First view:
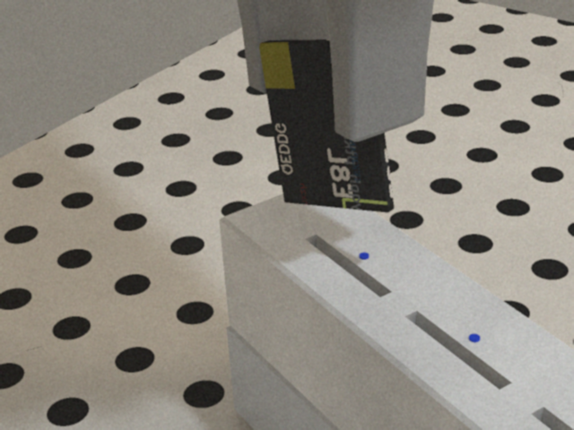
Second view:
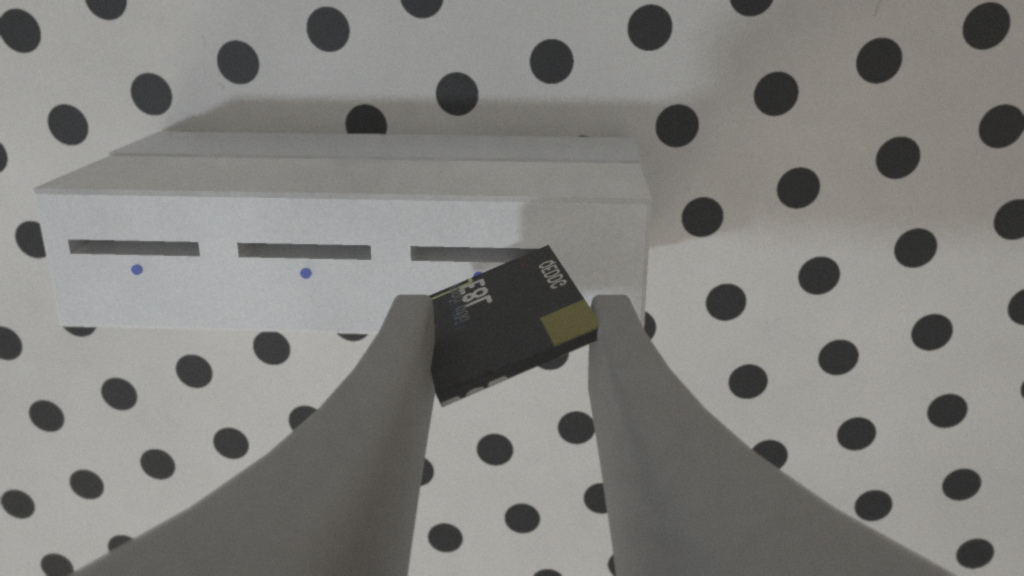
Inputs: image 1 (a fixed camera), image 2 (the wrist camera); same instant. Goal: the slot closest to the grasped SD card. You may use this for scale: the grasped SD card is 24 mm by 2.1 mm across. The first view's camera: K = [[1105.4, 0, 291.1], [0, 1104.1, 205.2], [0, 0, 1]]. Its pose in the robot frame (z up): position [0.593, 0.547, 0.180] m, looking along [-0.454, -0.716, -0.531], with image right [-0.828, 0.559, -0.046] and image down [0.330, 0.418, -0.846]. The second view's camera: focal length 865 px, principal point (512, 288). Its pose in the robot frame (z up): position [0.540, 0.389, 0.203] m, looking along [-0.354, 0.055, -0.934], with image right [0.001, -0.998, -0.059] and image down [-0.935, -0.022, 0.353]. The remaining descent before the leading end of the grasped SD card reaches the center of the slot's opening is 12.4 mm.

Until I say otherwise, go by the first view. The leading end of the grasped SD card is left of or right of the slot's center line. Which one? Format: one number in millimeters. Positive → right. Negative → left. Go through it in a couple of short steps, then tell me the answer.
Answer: Leading end at (337, 206), slot at (346, 264)
Gap along the axis ≈ 12.4 mm
Pushed straight in, it lands at (339, 259)
Its miss has a component of 7.4 px left
Scale that way ≈ 5.13 px/mm
Offset = 7.4 / 5.13 = 1.4 mm
Answer: -1.4
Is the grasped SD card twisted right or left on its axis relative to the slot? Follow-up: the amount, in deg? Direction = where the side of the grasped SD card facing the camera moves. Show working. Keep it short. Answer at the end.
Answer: Across its leading end, its midline runs from (287, 201) to (391, 211)
Matched to the slot, that would run from (303, 194) to (375, 219)
So it's rolled about 21° right
Answer: right, 21 degrees
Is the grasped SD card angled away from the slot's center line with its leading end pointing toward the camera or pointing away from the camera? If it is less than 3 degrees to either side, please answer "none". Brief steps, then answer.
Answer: If it were straight, the grasped SD card would be seen about 58° from end-on
It's seen about 71° from end-on
Its tail end leans 71 - 58 = 13° away from the camera, so its leading end points toward the camera
Answer: toward
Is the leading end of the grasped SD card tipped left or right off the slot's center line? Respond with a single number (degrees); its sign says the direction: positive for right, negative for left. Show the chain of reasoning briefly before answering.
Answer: Leading end at (337, 206)
30 mm back along its center line: (315, 51)
If it were straight, that would be at (333, 61)
The difference has a component of 18.7 px left
At about 5.61 px/mm, that's 18.7 / 5.61 = 3.3 mm
Its tail end leans asin(3.3 / 30) = 6° that way, so its leading end points right
Answer: +6
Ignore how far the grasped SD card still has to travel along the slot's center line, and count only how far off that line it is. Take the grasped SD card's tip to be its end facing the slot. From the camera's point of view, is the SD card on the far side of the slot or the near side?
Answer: The far side
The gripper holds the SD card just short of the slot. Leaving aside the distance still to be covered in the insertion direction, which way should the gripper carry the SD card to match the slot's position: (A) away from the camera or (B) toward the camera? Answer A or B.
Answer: B
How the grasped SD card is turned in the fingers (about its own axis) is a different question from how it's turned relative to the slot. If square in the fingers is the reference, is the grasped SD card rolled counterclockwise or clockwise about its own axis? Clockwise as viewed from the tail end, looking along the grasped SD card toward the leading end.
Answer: counterclockwise
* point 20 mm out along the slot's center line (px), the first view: (344, 176)
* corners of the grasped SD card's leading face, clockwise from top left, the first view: (284, 203), (290, 199), (394, 209), (388, 213)
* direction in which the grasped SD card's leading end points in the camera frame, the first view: [0.15, 0.93, 0.32]
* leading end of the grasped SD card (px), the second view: (484, 277)
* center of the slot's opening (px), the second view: (478, 254)
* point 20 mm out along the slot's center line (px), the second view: (466, 294)
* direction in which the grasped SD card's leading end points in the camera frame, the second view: [-0.19, -0.38, 0.91]
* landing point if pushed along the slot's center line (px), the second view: (490, 254)
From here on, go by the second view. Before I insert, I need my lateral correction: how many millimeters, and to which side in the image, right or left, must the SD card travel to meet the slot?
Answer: 2.1 mm, left
